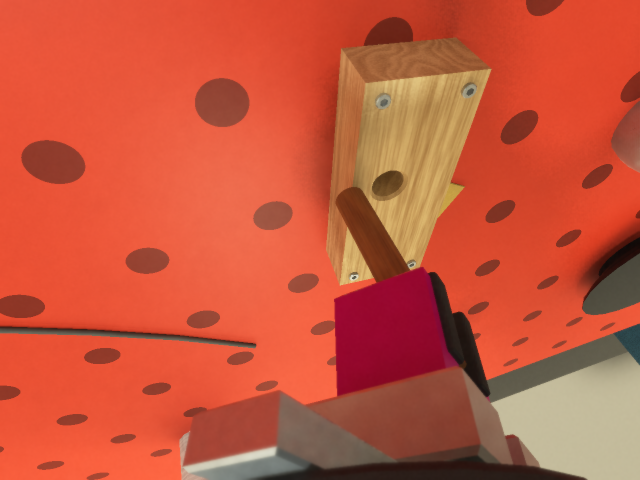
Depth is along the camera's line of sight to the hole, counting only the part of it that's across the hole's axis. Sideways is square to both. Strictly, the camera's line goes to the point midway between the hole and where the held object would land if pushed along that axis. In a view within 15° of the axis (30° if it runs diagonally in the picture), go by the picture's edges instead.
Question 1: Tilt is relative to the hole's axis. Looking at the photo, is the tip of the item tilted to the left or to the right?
To the left.
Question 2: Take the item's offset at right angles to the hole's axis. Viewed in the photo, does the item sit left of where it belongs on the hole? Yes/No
Yes
